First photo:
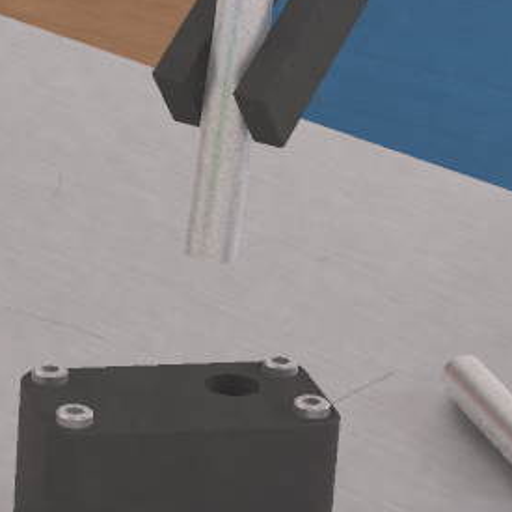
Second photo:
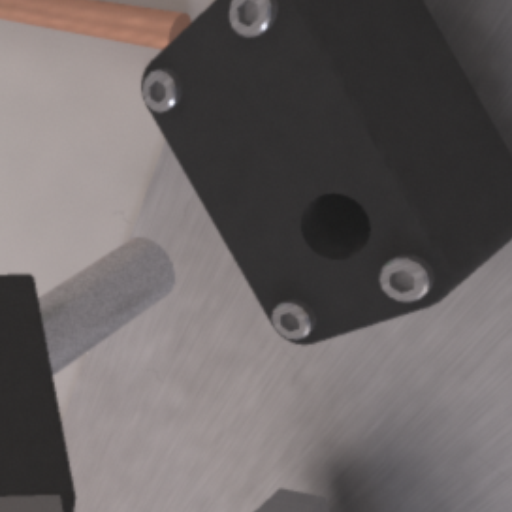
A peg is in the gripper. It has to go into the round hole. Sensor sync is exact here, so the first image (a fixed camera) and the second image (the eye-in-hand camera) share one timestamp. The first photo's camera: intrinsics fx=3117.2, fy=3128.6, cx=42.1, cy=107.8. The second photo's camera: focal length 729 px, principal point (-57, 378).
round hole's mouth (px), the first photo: (232, 385)
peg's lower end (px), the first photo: (209, 252)
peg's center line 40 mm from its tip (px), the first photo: (238, 46)
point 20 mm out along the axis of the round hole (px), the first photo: (239, 285)
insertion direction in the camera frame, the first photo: [-0.05, 0.95, 0.30]
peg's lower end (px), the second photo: (147, 268)
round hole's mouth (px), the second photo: (334, 227)
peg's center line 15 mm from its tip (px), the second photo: (76, 315)
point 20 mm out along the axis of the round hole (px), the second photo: (260, 275)
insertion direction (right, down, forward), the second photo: [0.77, -0.44, 0.46]
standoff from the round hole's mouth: 29.9 mm
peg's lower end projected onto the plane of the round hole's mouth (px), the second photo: (263, 200)
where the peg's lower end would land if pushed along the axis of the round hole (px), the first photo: (198, 404)
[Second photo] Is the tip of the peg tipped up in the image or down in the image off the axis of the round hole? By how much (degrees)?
up, 3°
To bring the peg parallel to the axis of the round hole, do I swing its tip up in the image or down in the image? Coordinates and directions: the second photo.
down
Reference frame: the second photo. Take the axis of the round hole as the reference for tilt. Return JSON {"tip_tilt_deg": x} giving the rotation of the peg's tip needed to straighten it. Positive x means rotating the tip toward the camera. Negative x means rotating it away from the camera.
{"tip_tilt_deg": -3}
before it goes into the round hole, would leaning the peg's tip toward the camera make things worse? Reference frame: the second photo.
yes
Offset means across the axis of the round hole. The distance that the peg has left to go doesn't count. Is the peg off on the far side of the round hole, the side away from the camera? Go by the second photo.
Yes
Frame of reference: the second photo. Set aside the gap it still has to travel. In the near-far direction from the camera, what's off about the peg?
It's too far from the camera.
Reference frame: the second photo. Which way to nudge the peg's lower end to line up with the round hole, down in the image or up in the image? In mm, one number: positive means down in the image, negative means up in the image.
9.6
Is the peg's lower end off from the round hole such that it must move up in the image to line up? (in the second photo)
no
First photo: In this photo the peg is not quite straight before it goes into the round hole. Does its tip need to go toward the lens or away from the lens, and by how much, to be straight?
Toward the lens, 2°
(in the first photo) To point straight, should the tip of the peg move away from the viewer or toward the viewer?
toward
